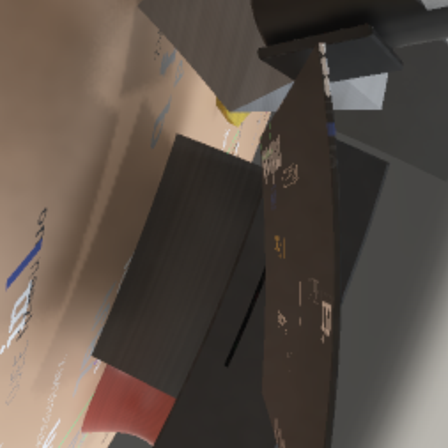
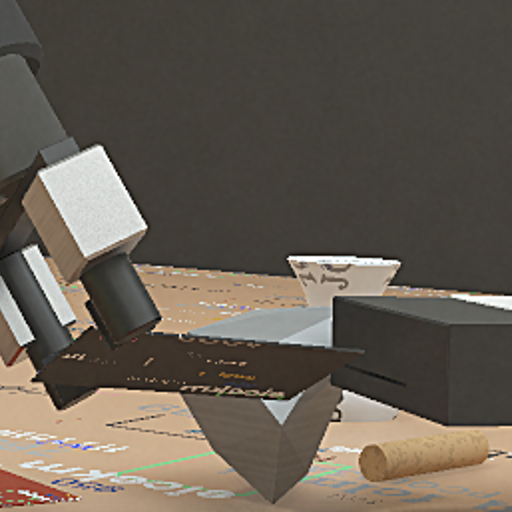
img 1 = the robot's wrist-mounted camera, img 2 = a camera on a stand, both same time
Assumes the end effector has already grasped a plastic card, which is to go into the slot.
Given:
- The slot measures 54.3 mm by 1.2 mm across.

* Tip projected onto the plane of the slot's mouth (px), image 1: (264, 268)

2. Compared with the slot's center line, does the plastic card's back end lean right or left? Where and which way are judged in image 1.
Right

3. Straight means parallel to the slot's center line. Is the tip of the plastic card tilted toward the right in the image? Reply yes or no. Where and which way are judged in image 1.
no
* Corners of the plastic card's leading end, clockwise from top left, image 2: (289, 397), (362, 351), (362, 354), (290, 400)

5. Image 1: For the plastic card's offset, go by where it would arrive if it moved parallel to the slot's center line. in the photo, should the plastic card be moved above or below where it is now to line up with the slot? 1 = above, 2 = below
1

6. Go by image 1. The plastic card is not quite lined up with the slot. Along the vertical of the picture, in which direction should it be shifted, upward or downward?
Upward
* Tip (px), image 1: (267, 265)

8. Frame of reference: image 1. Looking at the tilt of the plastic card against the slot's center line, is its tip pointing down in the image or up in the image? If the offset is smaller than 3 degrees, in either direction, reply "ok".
Up
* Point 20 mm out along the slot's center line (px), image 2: (310, 374)
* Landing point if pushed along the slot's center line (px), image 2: (373, 376)
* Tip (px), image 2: (325, 376)
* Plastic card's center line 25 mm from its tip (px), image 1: (278, 273)
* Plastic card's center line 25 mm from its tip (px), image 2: (250, 370)
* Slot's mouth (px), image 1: (269, 260)

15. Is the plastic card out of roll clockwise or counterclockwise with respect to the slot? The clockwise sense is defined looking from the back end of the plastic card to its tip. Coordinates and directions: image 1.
Counterclockwise
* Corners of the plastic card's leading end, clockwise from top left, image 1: (259, 144), (263, 144), (265, 385), (261, 385)
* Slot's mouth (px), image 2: (370, 373)
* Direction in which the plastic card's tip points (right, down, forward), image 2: [0.91, 0.14, 0.38]

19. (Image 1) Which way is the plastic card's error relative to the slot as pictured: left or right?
Left

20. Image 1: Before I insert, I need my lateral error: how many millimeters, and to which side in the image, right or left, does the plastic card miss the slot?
1.3 mm, left

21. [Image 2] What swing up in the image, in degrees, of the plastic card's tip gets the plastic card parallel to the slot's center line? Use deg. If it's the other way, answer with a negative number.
4

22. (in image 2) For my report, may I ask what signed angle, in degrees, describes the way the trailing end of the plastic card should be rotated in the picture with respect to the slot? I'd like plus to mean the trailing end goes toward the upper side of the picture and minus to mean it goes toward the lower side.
-4°
